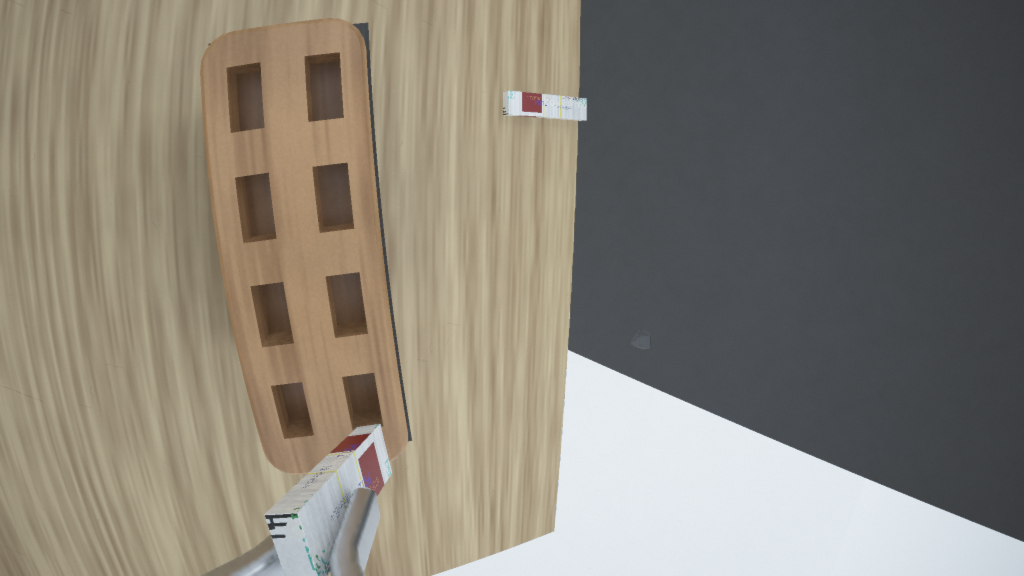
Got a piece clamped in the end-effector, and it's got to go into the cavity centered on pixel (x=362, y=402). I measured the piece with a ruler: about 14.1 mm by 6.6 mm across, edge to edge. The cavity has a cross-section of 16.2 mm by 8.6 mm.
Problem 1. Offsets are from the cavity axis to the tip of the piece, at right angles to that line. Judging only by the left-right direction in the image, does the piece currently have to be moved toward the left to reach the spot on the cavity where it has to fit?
Yes
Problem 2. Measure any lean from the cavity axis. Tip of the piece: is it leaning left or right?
Right.
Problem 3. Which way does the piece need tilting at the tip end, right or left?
Left
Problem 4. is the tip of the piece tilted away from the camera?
yes
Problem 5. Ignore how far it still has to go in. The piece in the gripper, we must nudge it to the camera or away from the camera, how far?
To the camera, 12.7 mm.
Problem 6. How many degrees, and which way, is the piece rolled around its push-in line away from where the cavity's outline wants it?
5° counterclockwise.
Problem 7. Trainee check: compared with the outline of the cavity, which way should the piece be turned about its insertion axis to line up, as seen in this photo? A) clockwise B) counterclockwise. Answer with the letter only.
A
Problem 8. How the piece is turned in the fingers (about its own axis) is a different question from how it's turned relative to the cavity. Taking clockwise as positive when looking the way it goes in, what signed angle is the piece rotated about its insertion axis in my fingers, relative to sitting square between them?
-11°
